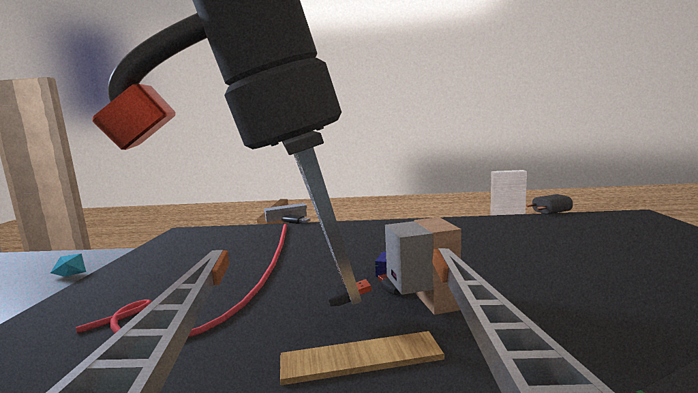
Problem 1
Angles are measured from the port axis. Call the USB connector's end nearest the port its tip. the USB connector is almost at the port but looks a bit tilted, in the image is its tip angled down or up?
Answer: its tip is angled up.
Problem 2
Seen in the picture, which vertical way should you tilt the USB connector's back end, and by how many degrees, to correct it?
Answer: Up, 10.9°
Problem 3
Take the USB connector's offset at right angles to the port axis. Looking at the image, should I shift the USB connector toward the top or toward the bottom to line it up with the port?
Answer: Shift it toward the top of the image.
